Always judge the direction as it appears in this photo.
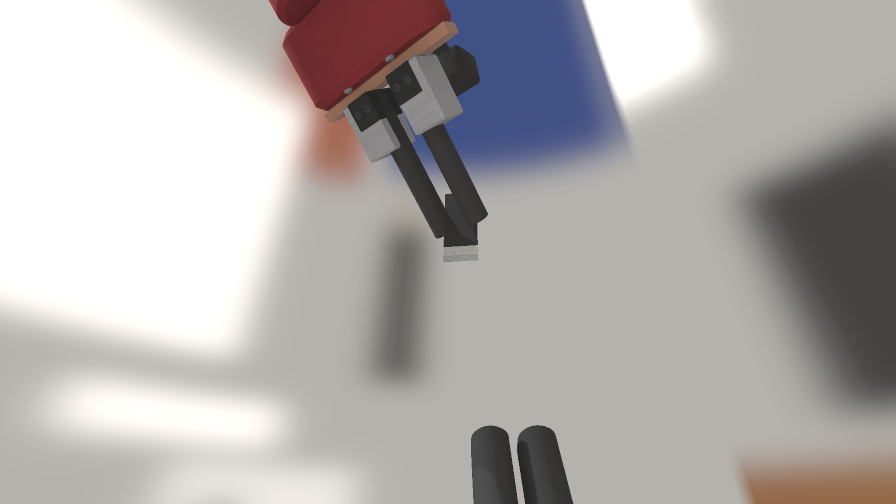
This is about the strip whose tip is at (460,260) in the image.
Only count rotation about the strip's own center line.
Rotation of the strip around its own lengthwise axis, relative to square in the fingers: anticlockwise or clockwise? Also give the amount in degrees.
clockwise, 31°

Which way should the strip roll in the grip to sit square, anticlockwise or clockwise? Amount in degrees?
anticlockwise, 31°

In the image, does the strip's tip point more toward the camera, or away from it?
toward
